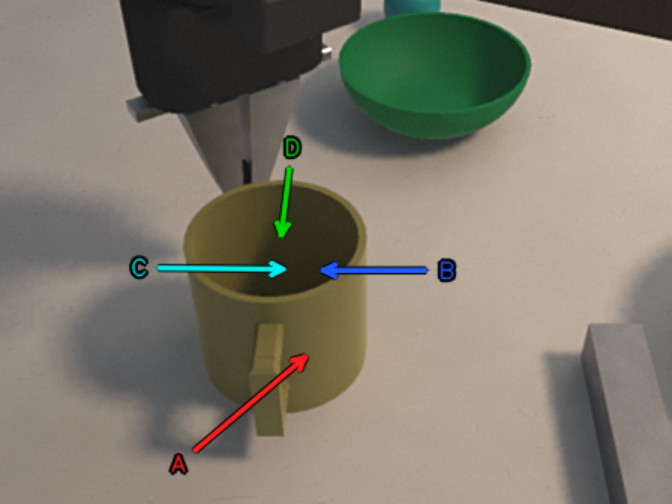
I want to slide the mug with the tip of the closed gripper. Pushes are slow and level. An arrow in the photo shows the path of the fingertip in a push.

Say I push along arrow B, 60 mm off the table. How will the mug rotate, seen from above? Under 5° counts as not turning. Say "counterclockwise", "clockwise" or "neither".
neither
